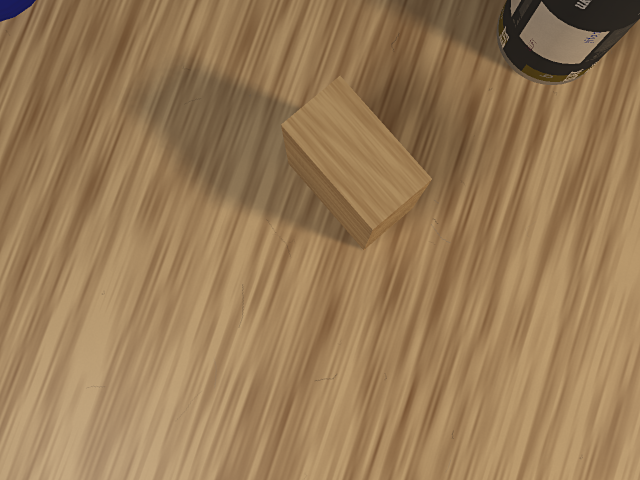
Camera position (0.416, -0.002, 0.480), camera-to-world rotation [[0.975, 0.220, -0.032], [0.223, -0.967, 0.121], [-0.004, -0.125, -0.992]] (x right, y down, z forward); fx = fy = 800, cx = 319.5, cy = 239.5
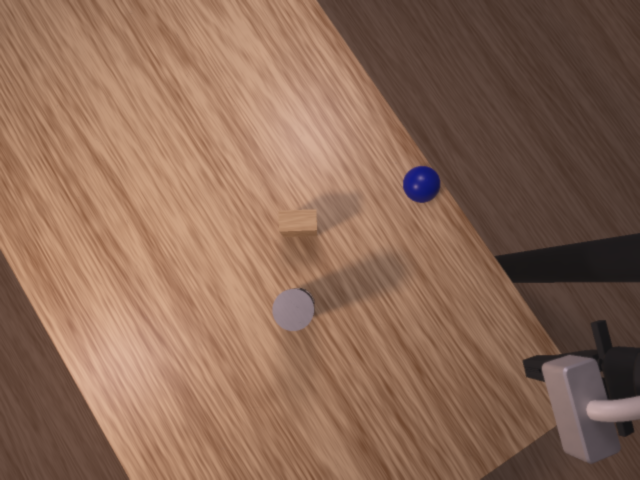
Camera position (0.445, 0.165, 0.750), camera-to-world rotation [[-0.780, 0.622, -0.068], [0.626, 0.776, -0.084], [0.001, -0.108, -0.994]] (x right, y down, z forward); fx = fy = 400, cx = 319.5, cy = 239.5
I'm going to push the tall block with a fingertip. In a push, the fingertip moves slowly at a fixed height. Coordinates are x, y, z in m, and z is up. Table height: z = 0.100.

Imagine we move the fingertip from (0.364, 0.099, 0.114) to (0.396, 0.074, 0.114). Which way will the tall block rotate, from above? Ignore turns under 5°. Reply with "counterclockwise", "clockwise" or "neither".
counterclockwise
